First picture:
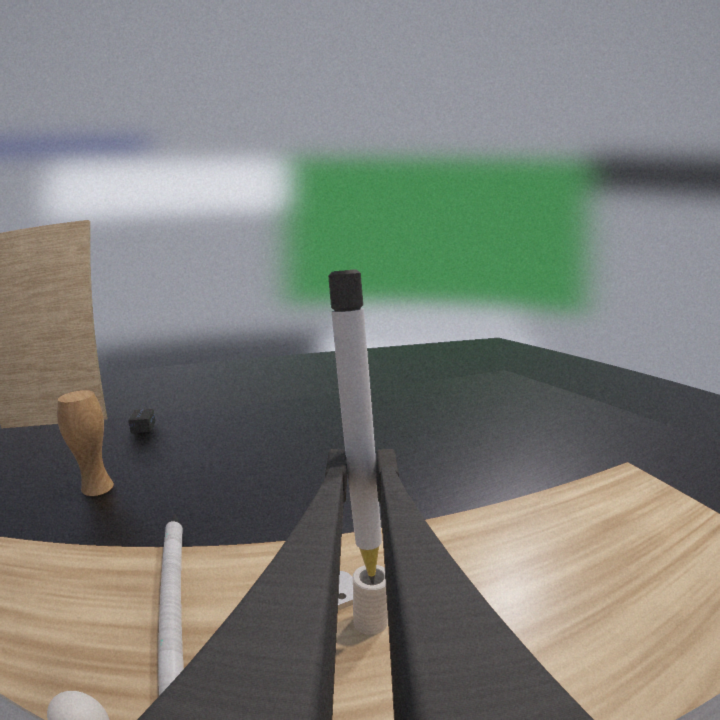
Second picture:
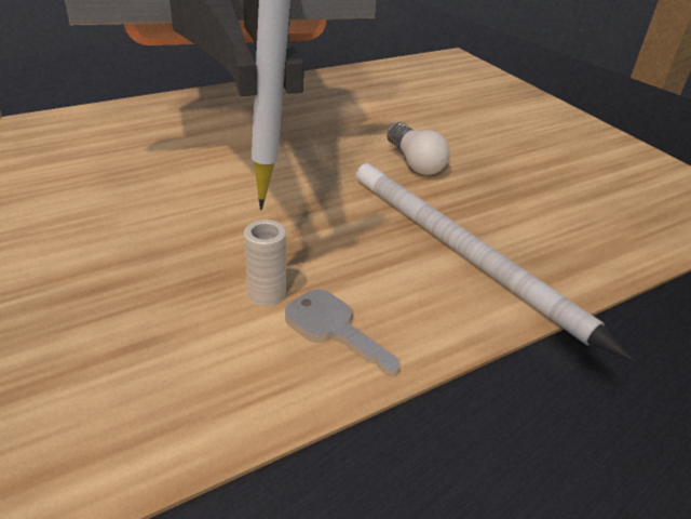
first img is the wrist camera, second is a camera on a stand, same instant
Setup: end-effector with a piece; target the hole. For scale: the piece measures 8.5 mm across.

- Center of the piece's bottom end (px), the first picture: (372, 583)
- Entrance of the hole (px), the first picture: (371, 576)
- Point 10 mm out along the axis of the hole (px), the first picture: (372, 556)
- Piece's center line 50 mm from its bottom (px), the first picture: (361, 461)
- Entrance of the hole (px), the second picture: (265, 230)
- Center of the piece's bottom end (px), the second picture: (261, 209)
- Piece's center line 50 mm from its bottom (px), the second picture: (270, 67)
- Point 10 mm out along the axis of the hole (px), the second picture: (264, 206)
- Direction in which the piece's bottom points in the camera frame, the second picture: [-0.14, 0.79, 0.60]
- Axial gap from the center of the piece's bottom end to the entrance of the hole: 3.7 mm
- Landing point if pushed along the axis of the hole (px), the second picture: (261, 218)
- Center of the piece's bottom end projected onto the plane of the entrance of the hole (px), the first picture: (372, 590)

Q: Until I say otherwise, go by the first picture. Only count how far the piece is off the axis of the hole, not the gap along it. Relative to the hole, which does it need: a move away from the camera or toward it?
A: away

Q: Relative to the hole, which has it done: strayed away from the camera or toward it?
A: toward

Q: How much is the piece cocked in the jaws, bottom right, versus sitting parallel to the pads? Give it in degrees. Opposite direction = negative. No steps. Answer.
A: 4.7

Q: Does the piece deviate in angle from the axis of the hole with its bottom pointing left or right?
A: Right

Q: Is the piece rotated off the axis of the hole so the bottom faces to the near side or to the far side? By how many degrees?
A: Near side, 0.2 deg

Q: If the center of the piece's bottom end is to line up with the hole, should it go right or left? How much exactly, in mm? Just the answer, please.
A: Left, 0.4 mm
